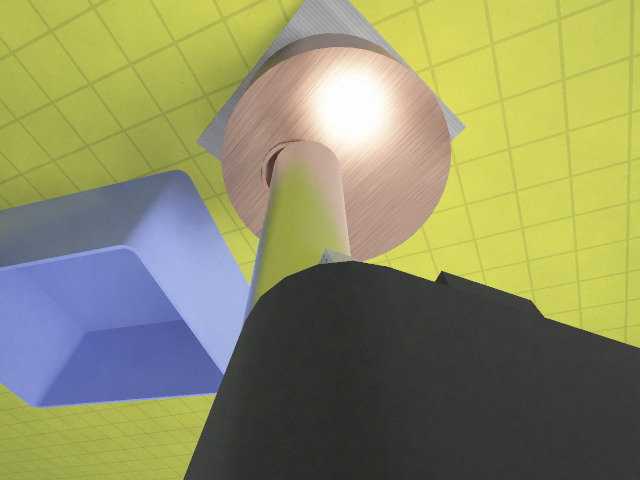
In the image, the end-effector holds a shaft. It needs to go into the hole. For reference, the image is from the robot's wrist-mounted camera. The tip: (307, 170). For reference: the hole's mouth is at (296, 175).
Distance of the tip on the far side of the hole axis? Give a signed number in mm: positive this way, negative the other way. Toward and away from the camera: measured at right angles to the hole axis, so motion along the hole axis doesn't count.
-12.4
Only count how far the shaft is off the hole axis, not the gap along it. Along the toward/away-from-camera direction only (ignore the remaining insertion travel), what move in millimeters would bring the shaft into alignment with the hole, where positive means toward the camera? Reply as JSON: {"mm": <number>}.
{"mm": -12.4}
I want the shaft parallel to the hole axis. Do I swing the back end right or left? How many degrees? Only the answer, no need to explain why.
0.9° right
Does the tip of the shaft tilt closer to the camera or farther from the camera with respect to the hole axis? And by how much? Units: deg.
2.8° closer
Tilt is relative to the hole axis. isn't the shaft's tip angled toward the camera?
yes
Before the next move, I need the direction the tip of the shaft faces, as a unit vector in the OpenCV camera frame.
[-0.01, -0.56, 0.83]
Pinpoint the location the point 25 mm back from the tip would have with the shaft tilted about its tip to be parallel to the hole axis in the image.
(307, 197)
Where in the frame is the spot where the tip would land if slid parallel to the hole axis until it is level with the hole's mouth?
(307, 150)
